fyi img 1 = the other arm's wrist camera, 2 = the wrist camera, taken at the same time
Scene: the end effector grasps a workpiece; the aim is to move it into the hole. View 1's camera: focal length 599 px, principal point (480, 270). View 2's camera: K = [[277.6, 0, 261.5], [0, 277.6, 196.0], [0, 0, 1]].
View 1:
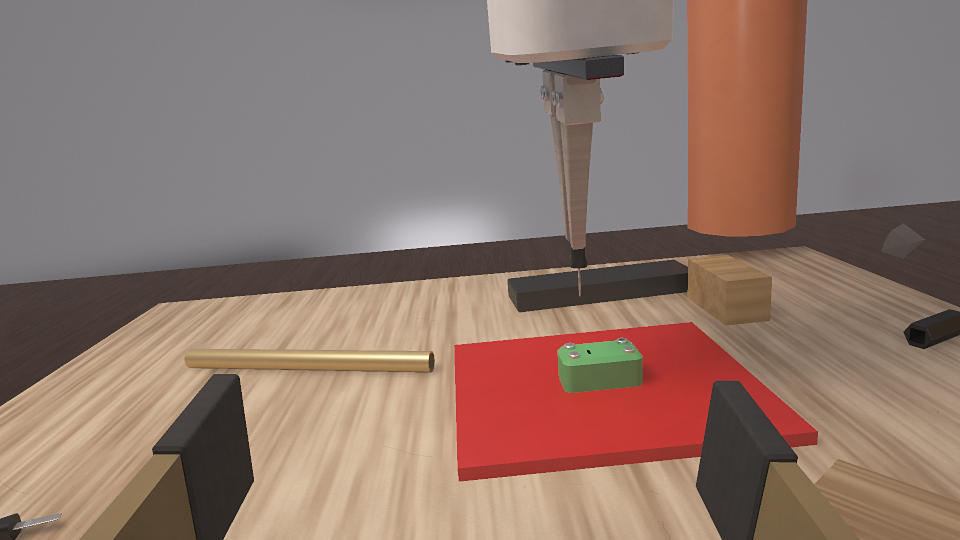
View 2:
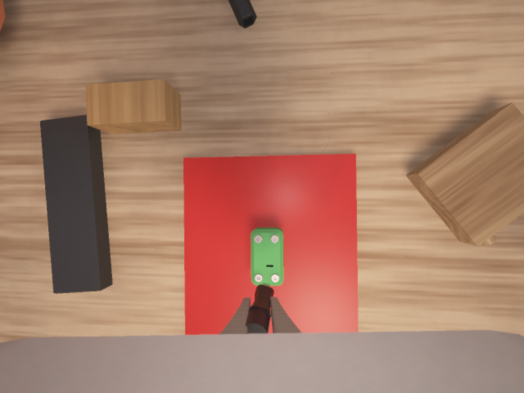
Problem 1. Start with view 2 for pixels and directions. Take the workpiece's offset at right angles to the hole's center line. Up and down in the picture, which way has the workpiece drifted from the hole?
Down
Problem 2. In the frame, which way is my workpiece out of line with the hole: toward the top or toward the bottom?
bottom
